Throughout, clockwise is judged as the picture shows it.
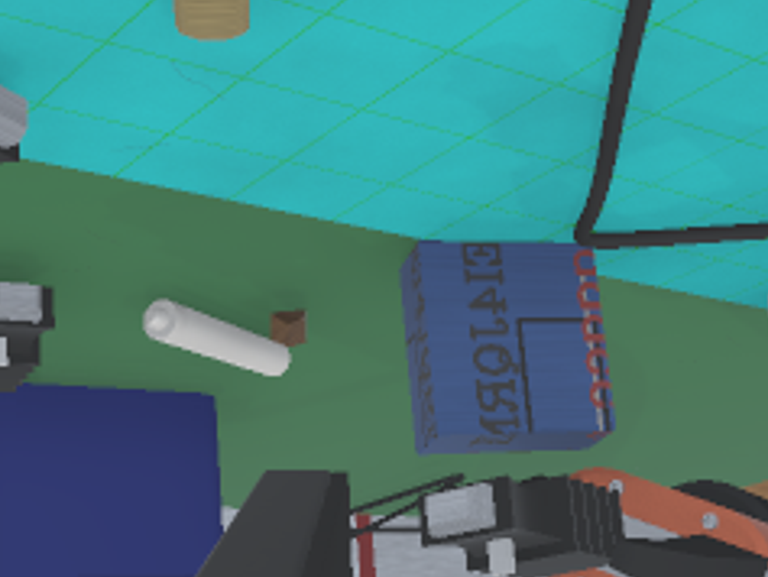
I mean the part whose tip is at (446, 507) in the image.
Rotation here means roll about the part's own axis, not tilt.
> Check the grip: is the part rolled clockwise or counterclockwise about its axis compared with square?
counterclockwise
